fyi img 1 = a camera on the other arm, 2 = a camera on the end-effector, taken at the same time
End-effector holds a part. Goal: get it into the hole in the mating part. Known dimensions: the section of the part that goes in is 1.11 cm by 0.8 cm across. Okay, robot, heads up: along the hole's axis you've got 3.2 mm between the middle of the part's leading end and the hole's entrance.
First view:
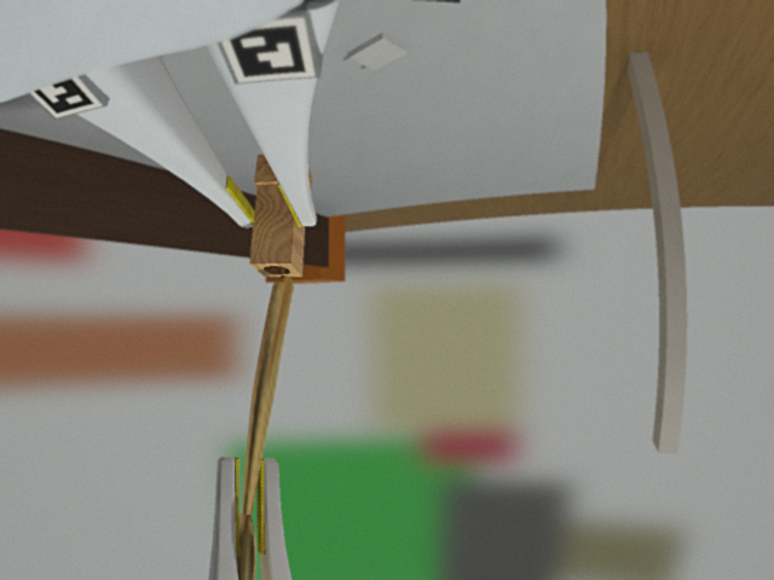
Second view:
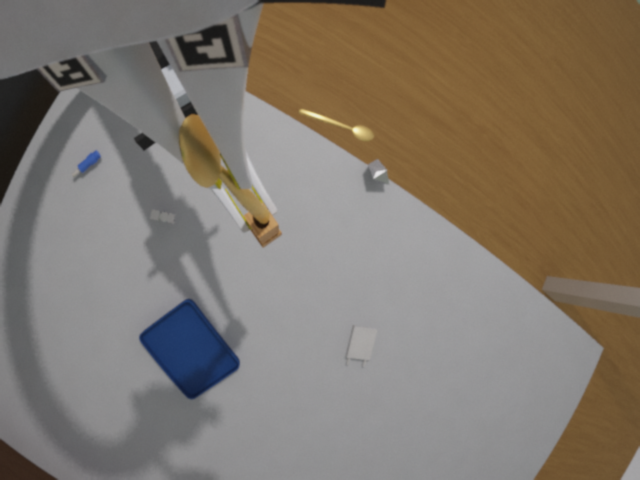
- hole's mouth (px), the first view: (277, 270)
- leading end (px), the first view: (285, 278)
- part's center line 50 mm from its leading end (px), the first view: (263, 394)
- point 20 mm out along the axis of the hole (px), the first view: (274, 316)
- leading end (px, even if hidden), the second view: (265, 217)
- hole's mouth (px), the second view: (260, 219)
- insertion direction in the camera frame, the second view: [-0.10, 0.14, 0.99]
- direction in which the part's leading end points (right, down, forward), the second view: [0.07, 0.16, 0.98]
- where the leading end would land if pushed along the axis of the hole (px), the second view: (265, 218)
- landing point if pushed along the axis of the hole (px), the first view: (285, 270)
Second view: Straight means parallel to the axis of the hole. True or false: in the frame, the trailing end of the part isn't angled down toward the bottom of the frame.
True
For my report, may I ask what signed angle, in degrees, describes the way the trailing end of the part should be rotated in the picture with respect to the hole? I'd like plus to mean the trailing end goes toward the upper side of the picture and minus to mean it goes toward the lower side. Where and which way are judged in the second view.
-2°
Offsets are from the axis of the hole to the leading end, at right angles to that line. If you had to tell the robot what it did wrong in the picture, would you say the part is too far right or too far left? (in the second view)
I'd say it's too far right.
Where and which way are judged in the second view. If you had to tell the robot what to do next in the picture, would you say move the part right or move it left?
I'd say move it left.
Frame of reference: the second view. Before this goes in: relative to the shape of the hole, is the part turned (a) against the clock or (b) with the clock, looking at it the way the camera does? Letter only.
b
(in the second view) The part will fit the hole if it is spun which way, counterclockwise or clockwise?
counterclockwise
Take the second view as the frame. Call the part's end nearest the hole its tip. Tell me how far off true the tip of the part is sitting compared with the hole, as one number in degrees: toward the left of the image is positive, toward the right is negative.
-10°
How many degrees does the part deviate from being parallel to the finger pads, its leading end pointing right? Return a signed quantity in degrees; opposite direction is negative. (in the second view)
+6
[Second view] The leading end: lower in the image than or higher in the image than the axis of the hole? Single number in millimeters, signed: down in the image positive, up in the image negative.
-1.3
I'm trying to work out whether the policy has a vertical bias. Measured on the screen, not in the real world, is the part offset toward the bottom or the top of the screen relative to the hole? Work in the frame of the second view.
Top
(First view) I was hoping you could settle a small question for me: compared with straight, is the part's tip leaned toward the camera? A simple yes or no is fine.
No
